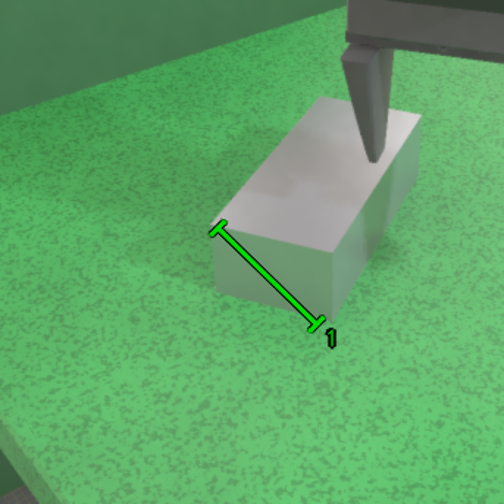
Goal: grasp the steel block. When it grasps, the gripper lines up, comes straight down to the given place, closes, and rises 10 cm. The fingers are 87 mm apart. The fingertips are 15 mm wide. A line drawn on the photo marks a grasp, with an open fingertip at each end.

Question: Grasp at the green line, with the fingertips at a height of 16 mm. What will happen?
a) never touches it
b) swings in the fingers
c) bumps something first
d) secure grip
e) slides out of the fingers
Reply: e
